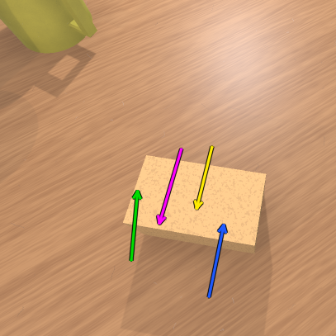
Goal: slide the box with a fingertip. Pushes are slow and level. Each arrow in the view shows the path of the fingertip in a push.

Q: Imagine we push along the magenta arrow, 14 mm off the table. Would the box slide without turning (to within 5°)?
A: No

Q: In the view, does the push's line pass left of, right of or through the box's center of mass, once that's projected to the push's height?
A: Left of it

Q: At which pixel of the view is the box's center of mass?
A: [201, 205]

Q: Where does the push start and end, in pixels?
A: From [181, 149] to [159, 223]
